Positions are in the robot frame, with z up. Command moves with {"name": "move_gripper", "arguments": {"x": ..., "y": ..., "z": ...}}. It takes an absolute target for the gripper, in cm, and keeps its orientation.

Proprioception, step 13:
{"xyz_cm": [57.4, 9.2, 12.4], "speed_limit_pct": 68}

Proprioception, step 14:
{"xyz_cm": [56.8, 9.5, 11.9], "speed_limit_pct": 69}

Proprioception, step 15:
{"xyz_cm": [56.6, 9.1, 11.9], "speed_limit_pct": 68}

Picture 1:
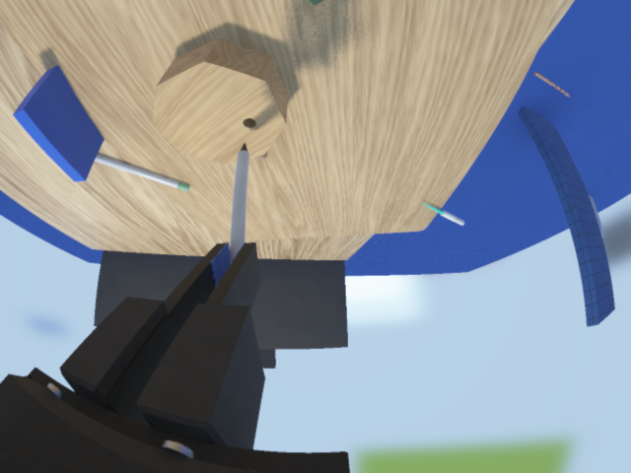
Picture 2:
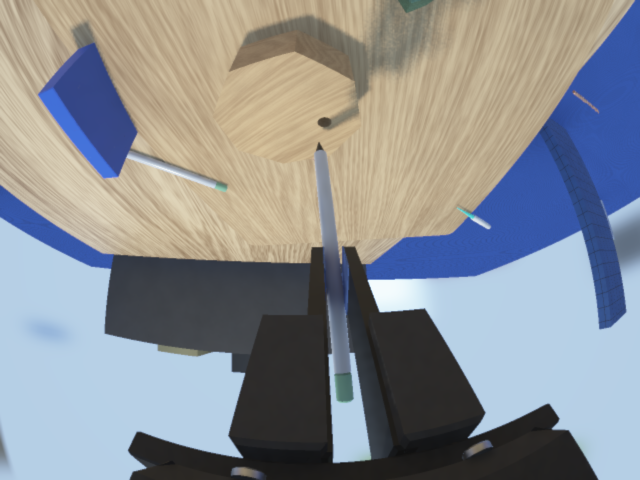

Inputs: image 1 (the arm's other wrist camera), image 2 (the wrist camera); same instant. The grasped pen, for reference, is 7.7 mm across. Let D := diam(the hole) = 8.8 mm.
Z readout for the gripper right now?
11.9

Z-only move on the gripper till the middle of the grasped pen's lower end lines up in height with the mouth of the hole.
{"name": "move_gripper", "arguments": {"x": 56.6, "y": 9.1, "z": 10.9}}

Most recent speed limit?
68%
